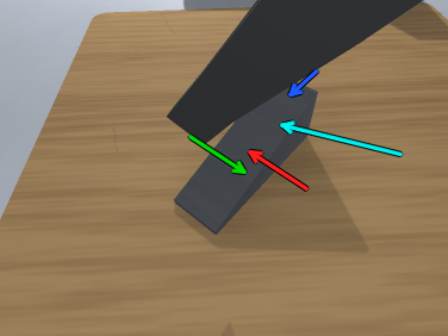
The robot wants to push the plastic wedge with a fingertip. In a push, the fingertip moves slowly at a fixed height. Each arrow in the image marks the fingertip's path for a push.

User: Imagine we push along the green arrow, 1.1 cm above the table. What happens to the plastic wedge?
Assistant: It slides, and turns counterclockwise by about 45° (seen from above).
